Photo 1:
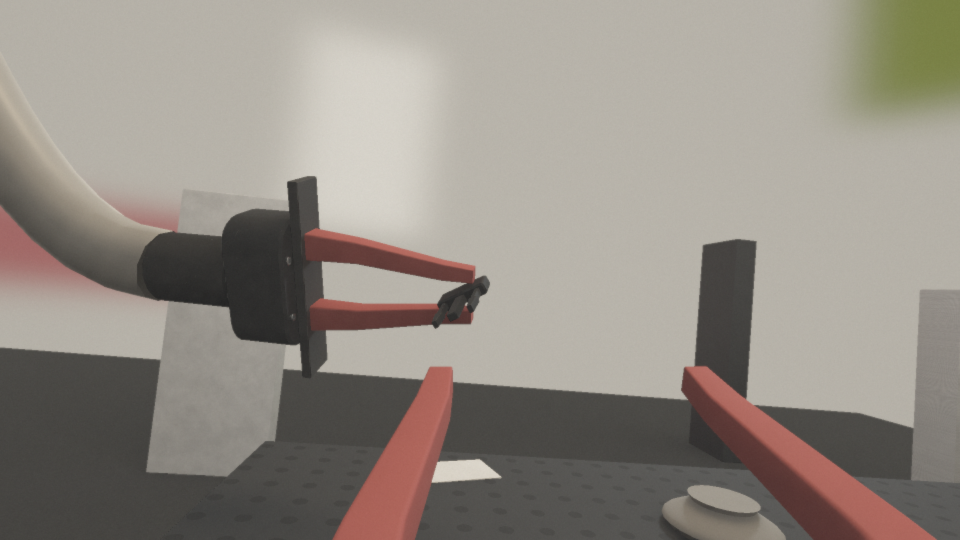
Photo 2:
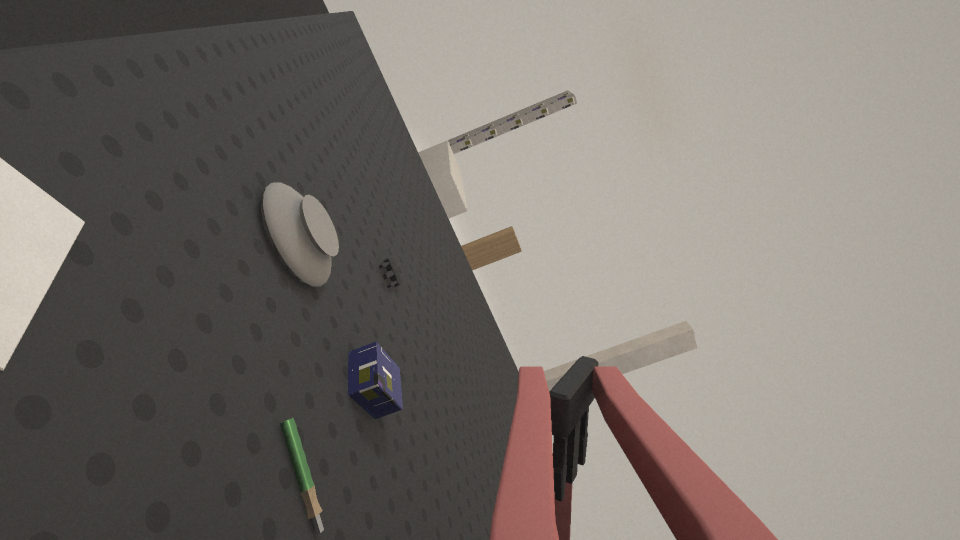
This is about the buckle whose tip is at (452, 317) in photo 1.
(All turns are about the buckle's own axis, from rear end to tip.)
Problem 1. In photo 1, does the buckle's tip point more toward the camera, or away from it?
toward
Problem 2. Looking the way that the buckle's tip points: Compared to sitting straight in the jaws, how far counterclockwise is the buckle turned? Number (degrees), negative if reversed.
-31
